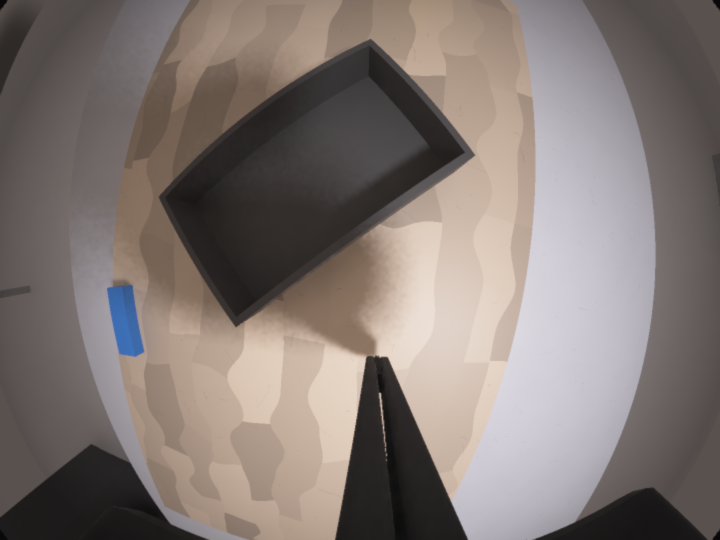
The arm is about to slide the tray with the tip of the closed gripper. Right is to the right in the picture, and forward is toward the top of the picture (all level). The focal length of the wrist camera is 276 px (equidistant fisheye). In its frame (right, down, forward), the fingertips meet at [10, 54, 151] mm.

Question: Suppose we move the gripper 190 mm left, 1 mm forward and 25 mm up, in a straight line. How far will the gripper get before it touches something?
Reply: All the way

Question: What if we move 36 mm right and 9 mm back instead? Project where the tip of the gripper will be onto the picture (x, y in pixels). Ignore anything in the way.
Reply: [435, 376]
